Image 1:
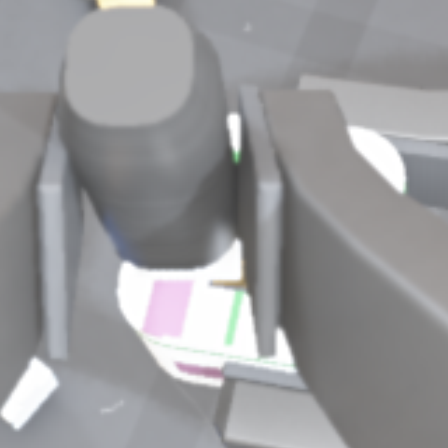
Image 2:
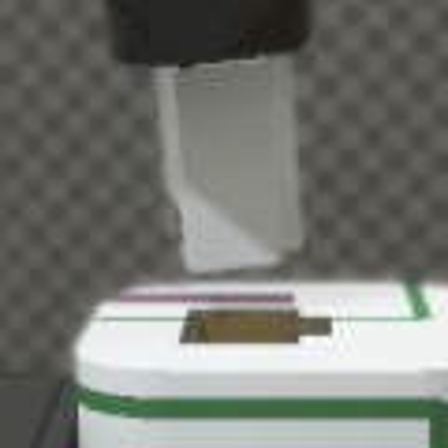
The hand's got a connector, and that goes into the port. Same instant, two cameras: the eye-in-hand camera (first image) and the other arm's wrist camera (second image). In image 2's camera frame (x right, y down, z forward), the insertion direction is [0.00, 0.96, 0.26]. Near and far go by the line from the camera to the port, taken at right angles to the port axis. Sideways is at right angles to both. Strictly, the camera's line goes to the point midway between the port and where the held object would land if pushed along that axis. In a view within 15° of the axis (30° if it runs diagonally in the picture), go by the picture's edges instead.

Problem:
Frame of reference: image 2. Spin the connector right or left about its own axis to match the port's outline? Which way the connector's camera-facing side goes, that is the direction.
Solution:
left
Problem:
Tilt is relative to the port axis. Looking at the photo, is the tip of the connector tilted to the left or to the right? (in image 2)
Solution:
To the right.
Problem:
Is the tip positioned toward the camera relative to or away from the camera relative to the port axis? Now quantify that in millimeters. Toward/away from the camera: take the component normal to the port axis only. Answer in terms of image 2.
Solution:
8.6 mm away
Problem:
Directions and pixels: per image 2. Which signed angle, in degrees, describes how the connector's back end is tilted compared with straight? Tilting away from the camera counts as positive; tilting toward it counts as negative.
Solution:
-7°
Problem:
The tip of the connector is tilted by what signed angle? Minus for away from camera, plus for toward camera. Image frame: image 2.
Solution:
-7°
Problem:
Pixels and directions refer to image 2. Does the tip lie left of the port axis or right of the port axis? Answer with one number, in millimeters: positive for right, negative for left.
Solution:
-1.2
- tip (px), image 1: (188,251)
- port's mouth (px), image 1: (269,262)
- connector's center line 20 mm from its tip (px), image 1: (168,189)
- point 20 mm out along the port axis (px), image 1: (240,188)
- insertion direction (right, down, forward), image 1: [0.21, 0.46, 0.86]
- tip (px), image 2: (224,250)
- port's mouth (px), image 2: (242,325)
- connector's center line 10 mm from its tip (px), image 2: (214,117)
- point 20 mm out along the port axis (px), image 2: (239,35)
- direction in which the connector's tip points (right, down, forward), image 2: [0.06, 0.93, 0.37]
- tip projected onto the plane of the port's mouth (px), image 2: (224,303)
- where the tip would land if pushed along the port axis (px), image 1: (195,264)
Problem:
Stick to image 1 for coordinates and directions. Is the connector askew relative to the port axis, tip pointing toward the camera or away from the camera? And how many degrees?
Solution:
7° away
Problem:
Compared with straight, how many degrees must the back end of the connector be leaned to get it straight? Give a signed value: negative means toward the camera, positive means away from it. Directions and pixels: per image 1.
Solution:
+7°
